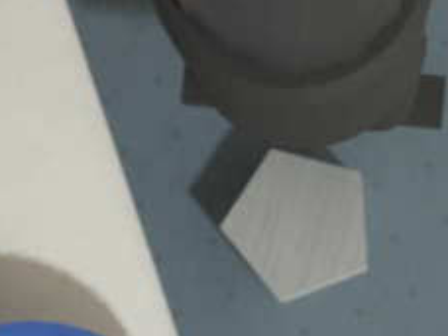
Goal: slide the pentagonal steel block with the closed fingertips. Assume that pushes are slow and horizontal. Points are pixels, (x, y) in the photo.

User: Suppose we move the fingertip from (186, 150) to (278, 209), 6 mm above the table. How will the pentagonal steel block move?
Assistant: It slides along with almost no turn.
